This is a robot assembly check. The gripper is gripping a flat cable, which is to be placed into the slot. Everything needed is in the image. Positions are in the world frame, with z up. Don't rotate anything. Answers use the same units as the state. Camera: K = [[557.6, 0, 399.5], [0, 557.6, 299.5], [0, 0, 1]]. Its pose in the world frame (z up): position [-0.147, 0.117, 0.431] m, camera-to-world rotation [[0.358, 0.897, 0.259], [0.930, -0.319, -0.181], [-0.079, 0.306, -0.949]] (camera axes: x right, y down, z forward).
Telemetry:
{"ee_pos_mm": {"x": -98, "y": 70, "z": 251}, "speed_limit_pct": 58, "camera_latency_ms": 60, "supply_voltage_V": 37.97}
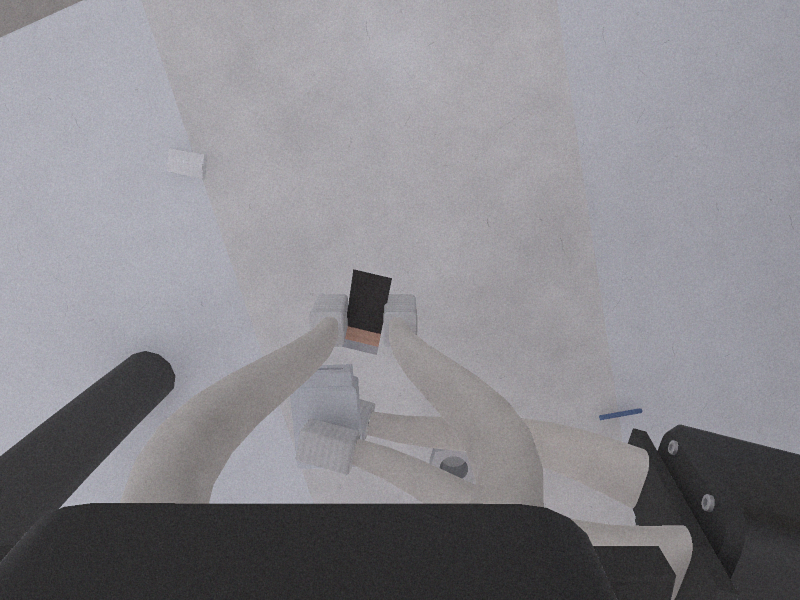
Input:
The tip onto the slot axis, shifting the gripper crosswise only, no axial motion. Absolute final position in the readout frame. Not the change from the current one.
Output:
{"x": -102, "y": 59, "z": 257}
